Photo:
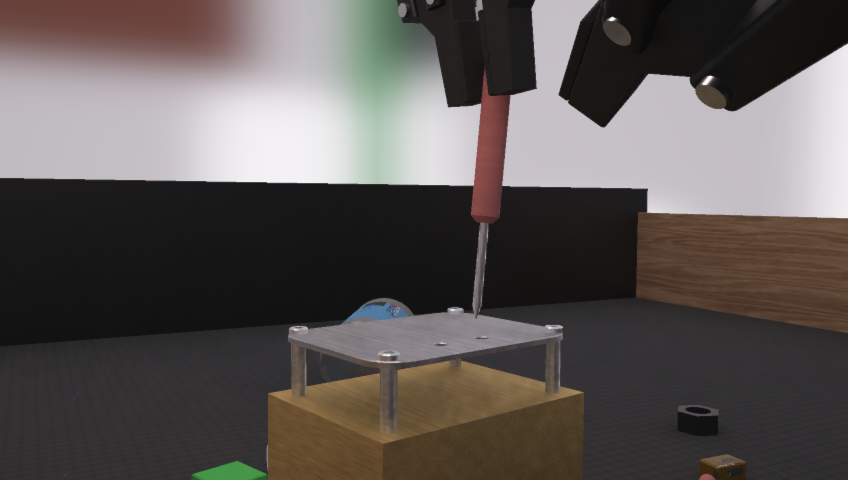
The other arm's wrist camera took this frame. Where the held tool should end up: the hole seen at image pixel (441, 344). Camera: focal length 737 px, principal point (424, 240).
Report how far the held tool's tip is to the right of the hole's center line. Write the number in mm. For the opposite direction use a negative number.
11

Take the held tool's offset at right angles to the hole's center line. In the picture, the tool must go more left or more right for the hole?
More left

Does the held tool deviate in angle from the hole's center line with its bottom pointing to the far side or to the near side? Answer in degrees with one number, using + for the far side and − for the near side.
-3

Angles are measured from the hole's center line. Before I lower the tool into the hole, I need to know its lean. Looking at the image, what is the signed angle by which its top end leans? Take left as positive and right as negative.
-5°

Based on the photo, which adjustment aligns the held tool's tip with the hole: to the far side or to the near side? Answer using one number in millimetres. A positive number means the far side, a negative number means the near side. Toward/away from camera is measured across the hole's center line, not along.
2

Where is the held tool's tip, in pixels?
(475, 319)

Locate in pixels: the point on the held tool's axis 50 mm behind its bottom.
(490, 158)

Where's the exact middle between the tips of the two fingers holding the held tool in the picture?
(490, 98)

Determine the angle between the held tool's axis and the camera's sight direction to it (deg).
84°

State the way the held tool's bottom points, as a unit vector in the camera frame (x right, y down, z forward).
[-0.09, 1.00, 0.00]

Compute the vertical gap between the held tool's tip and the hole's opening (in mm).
8 mm

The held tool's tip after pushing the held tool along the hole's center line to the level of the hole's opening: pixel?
(475, 346)

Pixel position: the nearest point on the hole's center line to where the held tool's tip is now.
(441, 317)
